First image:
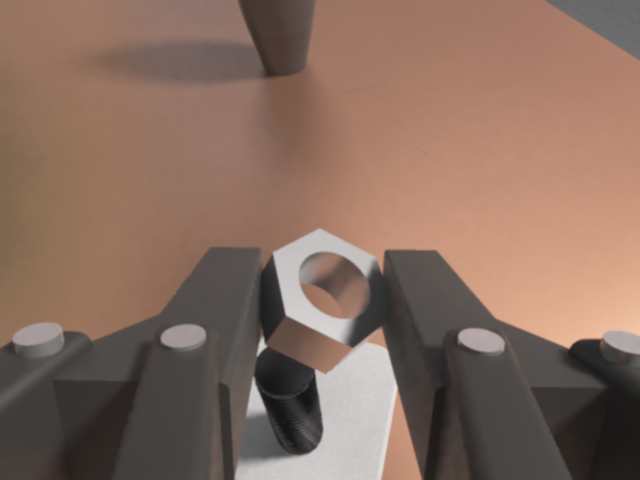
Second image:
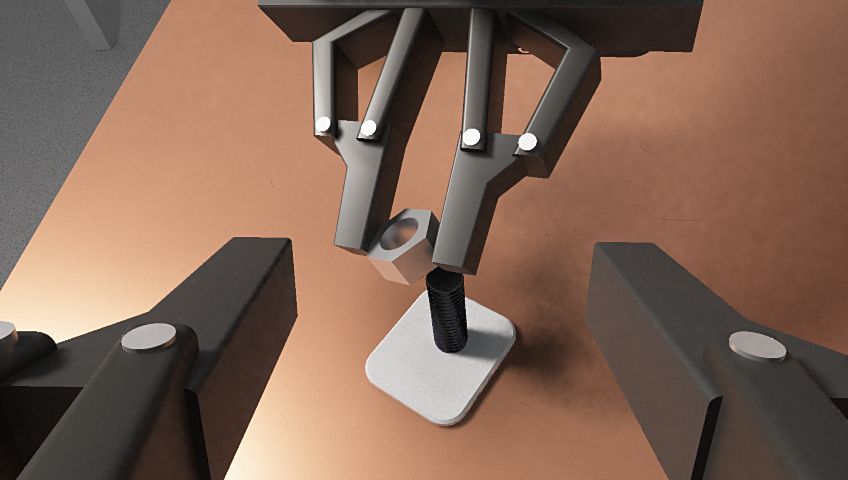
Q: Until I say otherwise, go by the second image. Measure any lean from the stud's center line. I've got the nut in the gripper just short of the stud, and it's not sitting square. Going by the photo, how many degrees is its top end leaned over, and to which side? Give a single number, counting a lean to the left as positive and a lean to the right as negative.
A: 24°
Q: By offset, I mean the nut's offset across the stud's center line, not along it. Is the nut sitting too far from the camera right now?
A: No
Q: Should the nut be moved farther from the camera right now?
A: Yes
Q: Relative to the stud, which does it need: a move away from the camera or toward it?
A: away
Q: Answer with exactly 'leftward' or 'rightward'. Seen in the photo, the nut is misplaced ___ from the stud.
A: leftward
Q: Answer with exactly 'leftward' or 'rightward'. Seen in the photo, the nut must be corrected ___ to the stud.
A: rightward
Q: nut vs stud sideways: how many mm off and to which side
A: 7 mm, left
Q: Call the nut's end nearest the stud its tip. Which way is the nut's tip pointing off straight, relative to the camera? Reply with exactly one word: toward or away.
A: toward
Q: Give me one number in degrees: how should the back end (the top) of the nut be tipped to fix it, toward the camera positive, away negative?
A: +12°
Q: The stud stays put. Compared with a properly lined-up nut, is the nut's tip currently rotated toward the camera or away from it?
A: The tip is rotated 12° toward the camera.
